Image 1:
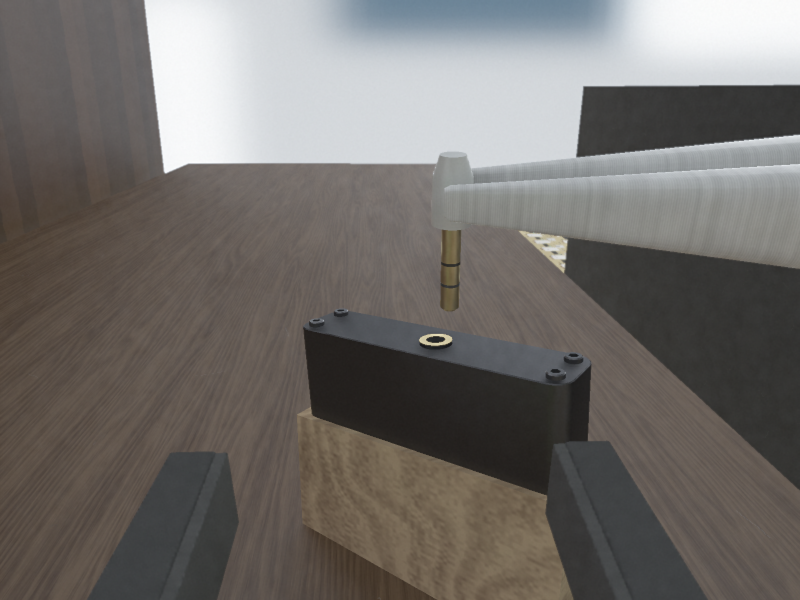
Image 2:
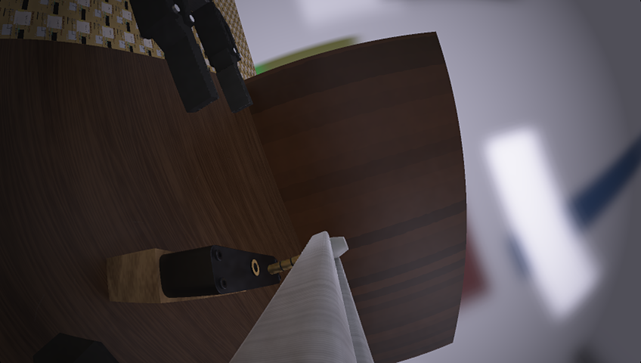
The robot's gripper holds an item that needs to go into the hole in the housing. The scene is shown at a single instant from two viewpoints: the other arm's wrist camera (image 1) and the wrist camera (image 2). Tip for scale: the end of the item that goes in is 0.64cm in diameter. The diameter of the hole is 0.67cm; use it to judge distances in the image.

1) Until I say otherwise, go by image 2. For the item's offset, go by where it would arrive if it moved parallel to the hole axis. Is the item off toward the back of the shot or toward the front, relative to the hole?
Toward the front
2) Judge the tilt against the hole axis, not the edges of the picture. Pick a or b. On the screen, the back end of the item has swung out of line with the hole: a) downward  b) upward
b
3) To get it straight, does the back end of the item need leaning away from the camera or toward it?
Away from the camera
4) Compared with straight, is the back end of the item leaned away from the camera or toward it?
Toward the camera
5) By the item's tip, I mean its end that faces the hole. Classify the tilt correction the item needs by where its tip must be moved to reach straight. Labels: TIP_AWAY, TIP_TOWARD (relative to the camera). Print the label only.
TIP_TOWARD
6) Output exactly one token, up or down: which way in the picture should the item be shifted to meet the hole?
up
